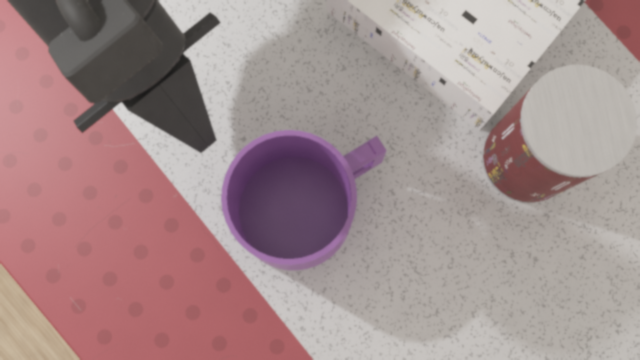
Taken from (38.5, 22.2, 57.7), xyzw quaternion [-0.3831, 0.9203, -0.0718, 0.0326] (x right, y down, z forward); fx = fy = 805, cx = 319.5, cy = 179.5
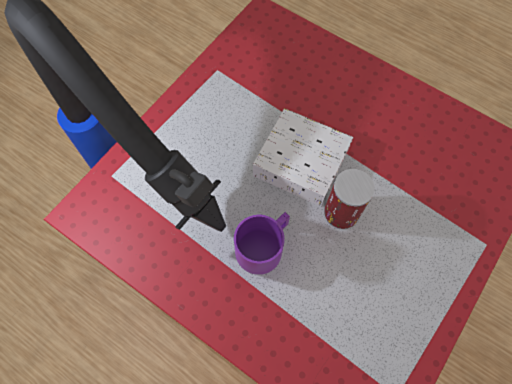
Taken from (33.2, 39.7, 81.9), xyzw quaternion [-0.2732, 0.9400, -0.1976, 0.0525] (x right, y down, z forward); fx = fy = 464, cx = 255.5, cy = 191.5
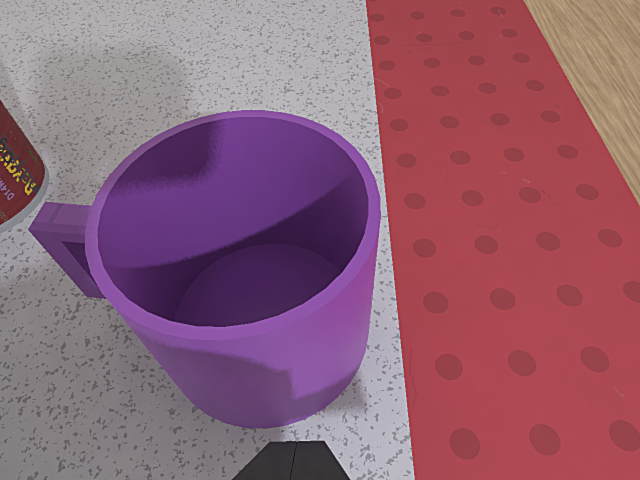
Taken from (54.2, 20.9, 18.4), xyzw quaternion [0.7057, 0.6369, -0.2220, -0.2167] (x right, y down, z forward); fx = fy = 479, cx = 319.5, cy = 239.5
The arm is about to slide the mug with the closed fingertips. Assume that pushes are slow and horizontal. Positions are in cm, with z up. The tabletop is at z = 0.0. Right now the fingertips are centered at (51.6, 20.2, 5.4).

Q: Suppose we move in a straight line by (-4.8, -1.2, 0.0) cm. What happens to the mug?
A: It slides along with almost no turn.

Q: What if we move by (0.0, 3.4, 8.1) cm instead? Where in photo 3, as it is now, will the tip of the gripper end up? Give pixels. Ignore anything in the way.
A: (538, 283)

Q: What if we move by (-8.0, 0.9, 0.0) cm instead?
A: (309, 213)

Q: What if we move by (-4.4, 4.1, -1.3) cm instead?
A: (418, 313)

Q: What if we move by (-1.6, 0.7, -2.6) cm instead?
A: (324, 422)

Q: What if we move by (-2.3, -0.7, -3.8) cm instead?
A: (282, 416)

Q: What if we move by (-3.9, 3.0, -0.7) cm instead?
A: (389, 322)
